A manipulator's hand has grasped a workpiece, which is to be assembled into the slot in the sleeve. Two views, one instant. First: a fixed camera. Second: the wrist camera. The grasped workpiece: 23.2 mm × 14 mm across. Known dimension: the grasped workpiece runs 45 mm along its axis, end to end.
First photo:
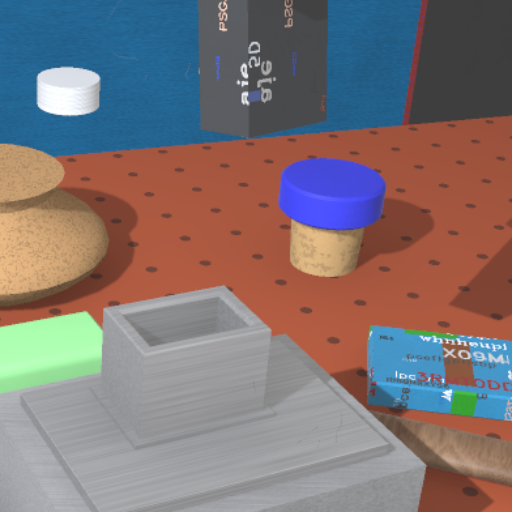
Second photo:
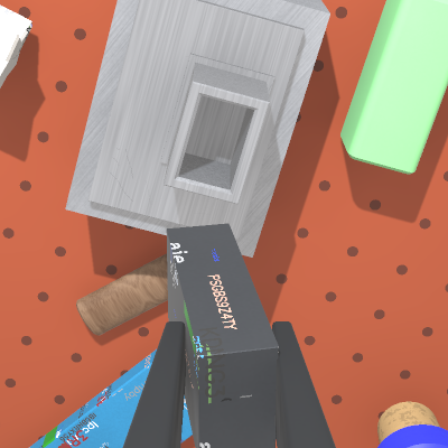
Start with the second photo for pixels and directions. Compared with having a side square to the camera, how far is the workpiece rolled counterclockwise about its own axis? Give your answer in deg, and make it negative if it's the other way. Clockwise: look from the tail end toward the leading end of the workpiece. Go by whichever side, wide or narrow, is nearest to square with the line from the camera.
-14
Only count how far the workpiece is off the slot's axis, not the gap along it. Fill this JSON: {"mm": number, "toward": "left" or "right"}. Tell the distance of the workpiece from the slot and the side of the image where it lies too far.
{"mm": 2.7, "toward": "left"}
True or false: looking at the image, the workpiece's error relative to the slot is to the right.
False
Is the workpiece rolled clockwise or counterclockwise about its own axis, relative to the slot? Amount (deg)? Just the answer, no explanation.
16 degrees counterclockwise
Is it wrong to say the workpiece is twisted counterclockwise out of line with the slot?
No
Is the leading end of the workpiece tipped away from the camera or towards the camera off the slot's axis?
towards
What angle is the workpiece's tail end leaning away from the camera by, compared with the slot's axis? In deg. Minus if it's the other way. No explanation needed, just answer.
3
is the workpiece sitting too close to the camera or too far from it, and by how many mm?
too far from the camera, 15.4 mm
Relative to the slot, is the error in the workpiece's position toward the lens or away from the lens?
Away from the lens
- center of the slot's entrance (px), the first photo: (186, 317)
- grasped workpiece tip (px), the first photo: (264, 125)
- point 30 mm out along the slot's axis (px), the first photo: (195, 193)
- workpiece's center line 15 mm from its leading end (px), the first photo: (263, 52)
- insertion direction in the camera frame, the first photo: [-0.04, 0.87, 0.50]
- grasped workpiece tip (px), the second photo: (198, 271)
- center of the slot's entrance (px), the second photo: (215, 144)
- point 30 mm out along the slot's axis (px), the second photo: (214, 187)
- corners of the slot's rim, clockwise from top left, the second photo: (201, 96), (254, 110), (230, 191), (177, 177)
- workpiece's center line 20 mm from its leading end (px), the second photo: (213, 323)
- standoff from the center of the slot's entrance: 42.8 mm
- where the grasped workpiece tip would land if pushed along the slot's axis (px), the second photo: (203, 196)
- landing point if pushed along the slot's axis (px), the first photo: (246, 304)
